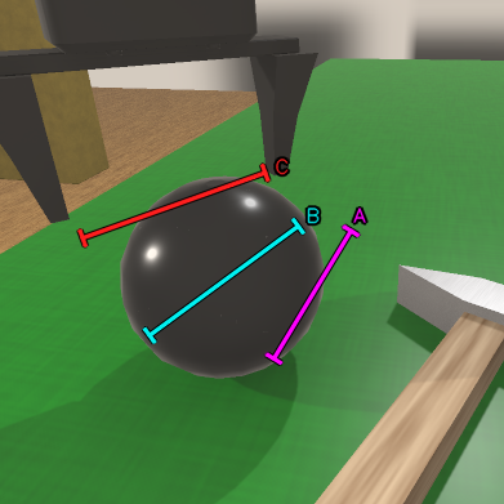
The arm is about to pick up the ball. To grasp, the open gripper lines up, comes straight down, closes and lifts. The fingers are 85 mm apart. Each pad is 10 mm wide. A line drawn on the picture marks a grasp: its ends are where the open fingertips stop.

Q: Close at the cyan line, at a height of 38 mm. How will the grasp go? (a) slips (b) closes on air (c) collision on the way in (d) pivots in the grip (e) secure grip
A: e
